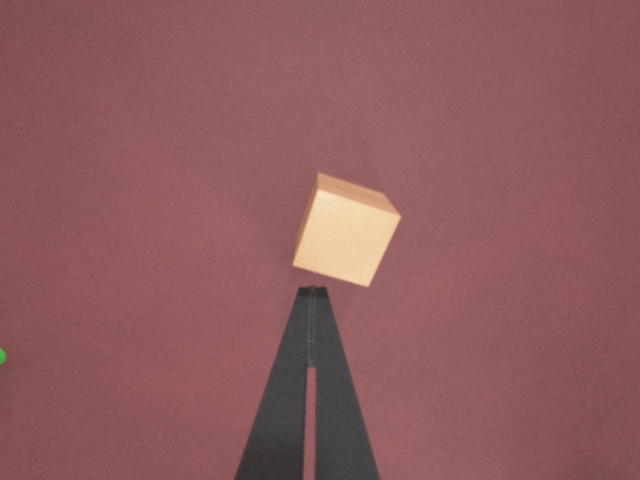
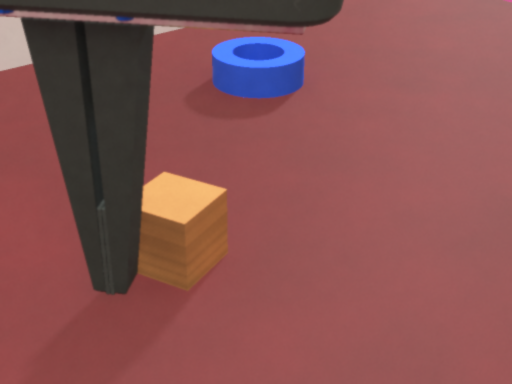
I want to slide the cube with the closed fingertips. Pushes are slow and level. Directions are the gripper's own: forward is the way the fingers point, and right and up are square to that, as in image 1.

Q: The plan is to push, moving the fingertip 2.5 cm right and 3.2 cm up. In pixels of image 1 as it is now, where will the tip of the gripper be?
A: (373, 229)

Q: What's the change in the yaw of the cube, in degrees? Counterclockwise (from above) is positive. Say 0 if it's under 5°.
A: 39
